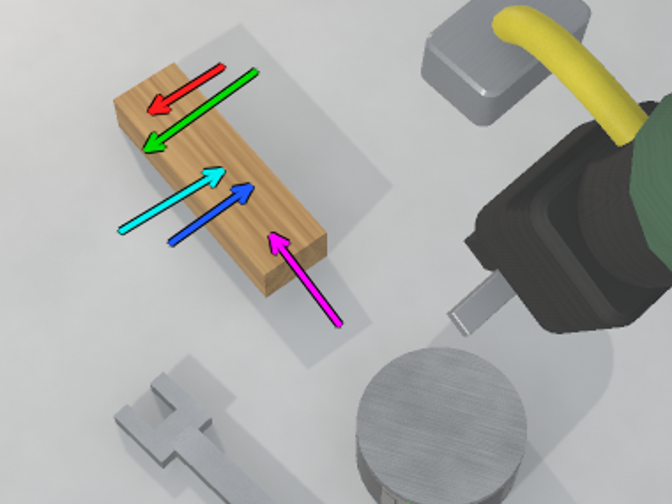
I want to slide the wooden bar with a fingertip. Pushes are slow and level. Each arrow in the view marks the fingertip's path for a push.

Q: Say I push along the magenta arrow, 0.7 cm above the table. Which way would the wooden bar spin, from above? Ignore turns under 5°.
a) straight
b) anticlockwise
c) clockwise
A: a
